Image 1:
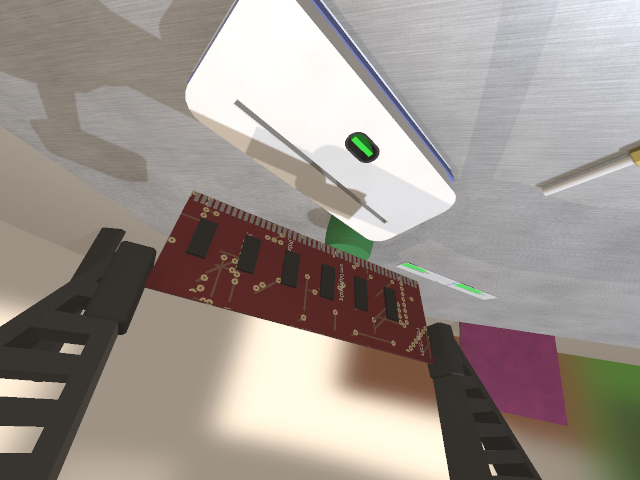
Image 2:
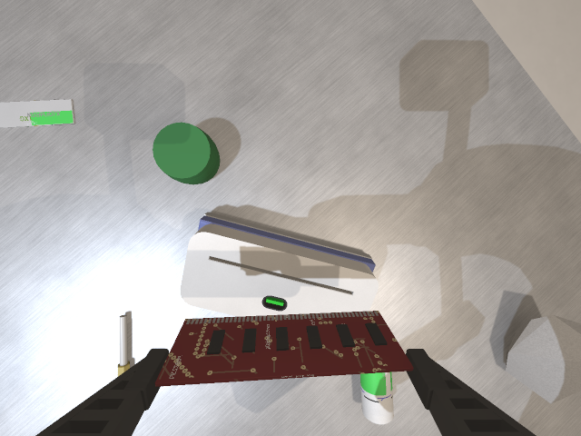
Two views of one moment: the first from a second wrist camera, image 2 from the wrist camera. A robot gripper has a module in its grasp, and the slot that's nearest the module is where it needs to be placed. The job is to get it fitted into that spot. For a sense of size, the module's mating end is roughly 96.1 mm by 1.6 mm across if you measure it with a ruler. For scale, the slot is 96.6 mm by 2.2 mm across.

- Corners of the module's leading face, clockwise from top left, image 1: (201, 193), (413, 279), (411, 281), (200, 196)
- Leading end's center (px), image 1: (322, 244)
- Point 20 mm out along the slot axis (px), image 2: (282, 293)
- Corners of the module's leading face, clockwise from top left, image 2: (190, 318), (373, 310), (373, 313), (191, 321)
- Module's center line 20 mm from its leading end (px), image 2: (287, 347)
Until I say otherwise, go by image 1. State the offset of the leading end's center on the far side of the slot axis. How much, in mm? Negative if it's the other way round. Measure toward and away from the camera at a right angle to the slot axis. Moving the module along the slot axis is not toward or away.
-0.7
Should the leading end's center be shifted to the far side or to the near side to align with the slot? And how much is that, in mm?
0.7 mm to the far side
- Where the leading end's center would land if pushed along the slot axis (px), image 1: (322, 174)
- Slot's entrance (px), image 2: (283, 276)
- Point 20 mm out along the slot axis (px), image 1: (326, 206)
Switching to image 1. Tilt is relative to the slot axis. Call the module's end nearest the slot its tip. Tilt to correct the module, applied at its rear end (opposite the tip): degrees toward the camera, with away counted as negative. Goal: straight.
-3°
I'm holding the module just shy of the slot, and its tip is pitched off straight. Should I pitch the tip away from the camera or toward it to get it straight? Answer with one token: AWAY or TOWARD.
TOWARD
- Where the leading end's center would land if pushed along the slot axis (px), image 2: (285, 275)
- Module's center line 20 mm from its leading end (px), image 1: (320, 290)
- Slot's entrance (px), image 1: (326, 175)
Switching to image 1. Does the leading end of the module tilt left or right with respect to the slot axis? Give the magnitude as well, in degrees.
3° right
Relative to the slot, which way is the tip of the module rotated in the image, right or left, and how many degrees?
Right, 3 degrees
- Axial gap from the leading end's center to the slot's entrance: 39.9 mm
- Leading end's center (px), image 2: (284, 315)
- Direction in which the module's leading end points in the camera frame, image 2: [-0.08, -0.30, 0.95]
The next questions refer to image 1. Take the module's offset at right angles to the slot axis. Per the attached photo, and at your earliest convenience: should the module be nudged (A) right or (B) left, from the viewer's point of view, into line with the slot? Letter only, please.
A
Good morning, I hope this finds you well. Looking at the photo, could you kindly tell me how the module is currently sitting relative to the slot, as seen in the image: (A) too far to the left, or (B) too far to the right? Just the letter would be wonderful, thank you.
A
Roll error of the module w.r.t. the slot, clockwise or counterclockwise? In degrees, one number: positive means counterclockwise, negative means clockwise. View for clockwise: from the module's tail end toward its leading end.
15
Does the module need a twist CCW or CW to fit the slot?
It needs a 15° twist CW.
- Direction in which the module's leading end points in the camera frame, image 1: [0.05, -0.77, 0.63]
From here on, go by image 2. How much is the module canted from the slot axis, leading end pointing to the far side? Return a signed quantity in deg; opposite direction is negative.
-1
